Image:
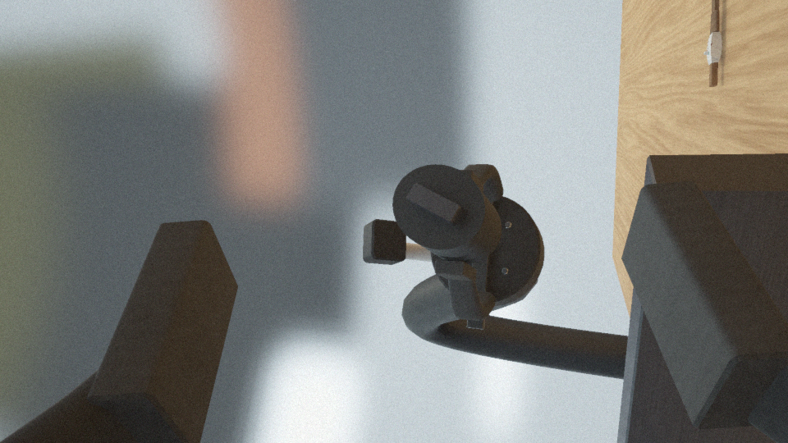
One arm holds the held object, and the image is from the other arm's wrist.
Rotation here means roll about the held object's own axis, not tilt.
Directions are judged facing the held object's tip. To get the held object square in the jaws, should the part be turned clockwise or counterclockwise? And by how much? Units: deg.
26° counterclockwise
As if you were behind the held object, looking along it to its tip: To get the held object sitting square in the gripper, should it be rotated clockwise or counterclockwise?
Clockwise
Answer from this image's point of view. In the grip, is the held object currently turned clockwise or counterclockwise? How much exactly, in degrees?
26° clockwise
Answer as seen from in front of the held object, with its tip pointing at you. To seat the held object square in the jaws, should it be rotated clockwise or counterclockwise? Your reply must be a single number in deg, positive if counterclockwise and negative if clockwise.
26
